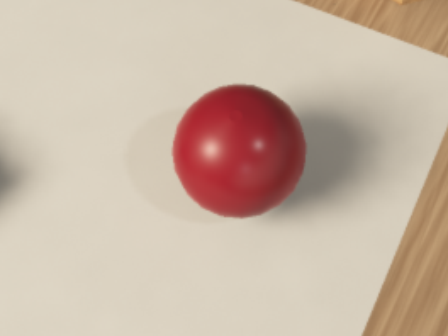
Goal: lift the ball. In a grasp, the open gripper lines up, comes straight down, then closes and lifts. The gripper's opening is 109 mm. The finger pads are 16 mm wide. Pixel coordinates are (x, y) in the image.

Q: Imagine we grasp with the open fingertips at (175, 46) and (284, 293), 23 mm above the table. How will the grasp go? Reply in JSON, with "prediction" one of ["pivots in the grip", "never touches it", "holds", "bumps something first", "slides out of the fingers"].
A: {"prediction": "holds"}
